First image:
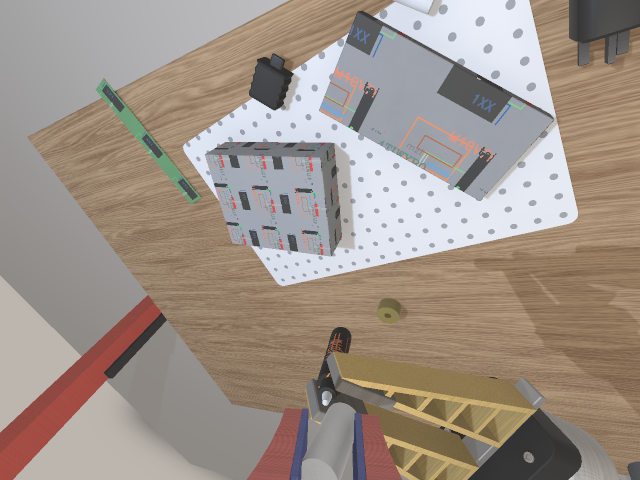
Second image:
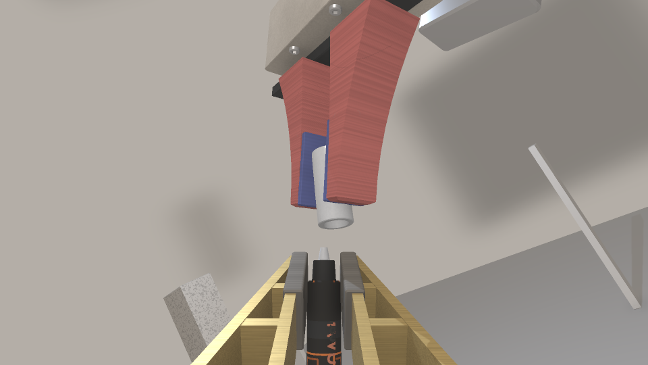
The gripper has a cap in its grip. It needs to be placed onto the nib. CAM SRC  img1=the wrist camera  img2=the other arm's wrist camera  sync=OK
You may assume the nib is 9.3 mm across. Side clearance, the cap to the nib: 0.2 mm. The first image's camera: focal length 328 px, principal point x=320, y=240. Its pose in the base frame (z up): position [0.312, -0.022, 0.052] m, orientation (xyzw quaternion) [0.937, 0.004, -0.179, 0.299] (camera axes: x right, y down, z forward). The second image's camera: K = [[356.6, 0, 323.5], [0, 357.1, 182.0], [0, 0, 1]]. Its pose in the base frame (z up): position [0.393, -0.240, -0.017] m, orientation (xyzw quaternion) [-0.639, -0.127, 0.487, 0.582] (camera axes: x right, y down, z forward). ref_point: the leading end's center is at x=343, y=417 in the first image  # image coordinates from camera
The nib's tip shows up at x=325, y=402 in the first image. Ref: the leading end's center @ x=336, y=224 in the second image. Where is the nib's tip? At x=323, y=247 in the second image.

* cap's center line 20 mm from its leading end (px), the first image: x=327, y=454
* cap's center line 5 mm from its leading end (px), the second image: x=334, y=211
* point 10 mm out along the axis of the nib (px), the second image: x=323, y=222
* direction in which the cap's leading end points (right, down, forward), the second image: [0.09, 0.91, -0.40]
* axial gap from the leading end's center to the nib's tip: 0.0081 m
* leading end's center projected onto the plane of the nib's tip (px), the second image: x=336, y=245
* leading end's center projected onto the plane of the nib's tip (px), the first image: x=345, y=405

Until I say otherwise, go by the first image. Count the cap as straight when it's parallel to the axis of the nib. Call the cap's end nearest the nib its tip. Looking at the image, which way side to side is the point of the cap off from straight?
Right

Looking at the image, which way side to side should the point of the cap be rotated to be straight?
Left

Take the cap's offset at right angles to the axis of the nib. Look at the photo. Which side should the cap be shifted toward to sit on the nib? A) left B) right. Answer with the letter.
A
